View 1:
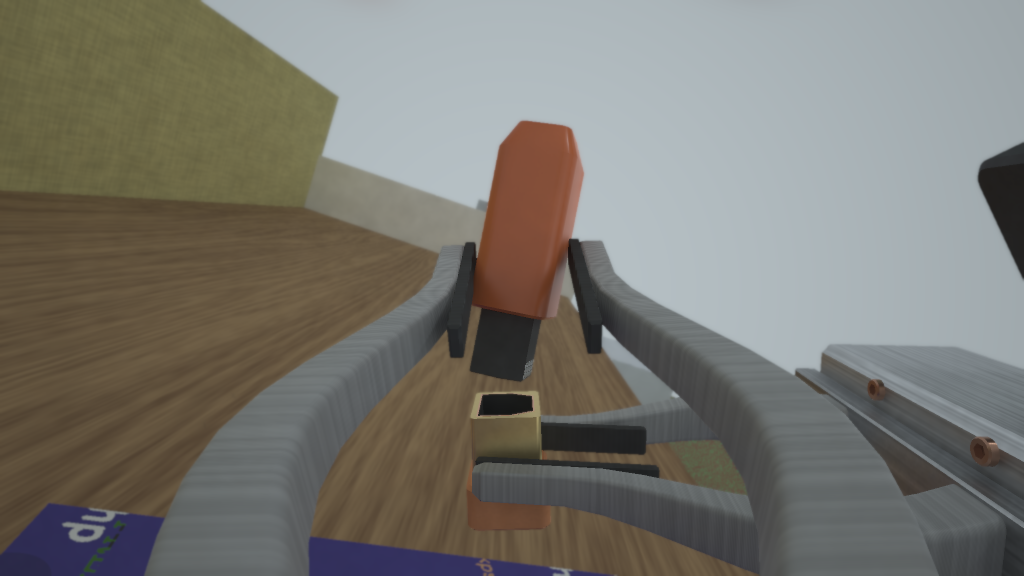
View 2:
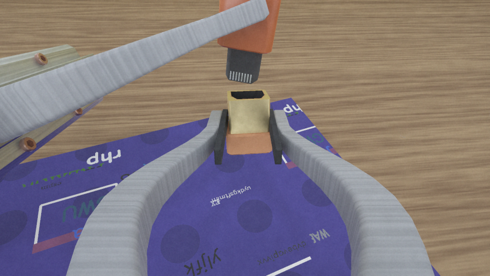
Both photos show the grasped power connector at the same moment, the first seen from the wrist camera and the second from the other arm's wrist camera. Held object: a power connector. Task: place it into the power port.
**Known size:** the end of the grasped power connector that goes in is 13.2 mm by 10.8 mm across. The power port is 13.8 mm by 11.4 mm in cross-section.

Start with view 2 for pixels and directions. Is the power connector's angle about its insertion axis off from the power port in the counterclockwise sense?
No.
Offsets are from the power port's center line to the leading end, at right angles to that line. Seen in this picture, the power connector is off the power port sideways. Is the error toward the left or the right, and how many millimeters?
Toward the left, 2.3 mm
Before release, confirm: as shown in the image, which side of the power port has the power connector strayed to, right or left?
Left
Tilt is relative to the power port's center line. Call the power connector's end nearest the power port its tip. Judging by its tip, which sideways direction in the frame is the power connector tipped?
Left
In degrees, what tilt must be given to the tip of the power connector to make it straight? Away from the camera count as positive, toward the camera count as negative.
-12.3°
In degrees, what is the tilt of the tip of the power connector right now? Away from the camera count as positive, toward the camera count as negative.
+12.3°
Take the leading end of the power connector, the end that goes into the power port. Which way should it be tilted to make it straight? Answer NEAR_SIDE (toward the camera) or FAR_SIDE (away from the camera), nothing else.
NEAR_SIDE
